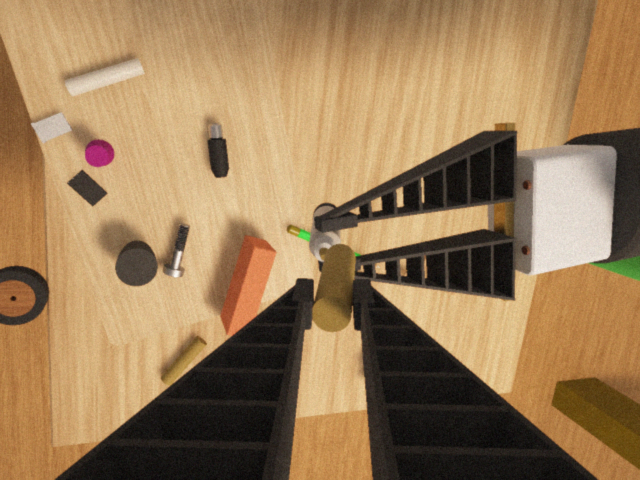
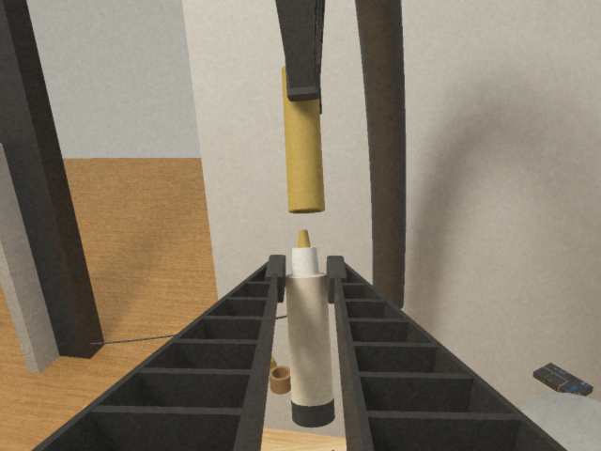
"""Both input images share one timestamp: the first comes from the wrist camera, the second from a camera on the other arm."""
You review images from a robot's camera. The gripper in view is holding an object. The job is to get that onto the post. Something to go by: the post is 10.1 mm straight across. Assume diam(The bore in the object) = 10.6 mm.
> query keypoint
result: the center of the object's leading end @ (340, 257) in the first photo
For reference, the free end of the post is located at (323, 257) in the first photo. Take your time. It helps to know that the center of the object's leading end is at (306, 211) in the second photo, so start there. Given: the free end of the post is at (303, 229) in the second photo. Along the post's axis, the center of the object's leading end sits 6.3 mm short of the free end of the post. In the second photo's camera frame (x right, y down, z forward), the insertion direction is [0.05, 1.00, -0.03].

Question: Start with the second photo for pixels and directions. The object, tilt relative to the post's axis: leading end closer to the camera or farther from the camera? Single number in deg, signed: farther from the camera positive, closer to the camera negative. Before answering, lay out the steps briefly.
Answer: Leading end at (306, 211)
30 mm back along its center line: (302, 129)
If it were straight, that would be at (302, 127)
The difference has a component of 1.3 px farther from the camera
At about 0.68 px/mm, that's 1.3 / 0.68 = 1.9 mm
Its rear end leans asin(1.9 / 30) = 4° that way, so its leading end points closer to the camera
So: -4

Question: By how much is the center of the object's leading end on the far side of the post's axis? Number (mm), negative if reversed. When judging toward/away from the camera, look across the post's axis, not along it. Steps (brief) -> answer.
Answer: The second photo: leading end at (306, 211), post at (303, 229)
The first photo: leading end at (340, 257), post at (323, 257)
Let g be the gap along the axis, d the offset away from the second photo's camera, and s the offset to the right in the second photo
s ≈ 1.7 mm
In the second photo it looks 6.4 mm out along the axis: 1.0 g - 0.02 d = 6.4
In the first photo it looks 7.0 mm across the axis (right is positive): -0.99 d - 0.15 s = 7.0
Solving: g = 6.3 mm, d = -7.3 mm
So: -7.3

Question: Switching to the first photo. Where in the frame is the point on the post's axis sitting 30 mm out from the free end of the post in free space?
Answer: (322, 285)

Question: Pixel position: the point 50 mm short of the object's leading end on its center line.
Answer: (331, 311)

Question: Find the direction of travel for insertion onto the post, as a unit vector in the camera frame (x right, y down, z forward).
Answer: [0.03, -0.32, 0.95]

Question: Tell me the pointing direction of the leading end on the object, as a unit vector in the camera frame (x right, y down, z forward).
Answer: [0.10, -0.32, 0.94]

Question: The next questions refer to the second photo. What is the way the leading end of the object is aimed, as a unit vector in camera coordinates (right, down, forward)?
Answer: [0.05, 0.99, -0.09]

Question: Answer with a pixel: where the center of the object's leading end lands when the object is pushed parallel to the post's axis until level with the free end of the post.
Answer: (307, 229)

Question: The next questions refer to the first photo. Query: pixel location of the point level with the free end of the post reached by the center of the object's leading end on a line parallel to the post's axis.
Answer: (340, 252)

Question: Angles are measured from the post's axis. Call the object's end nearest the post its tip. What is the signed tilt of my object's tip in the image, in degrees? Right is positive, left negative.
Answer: 4°
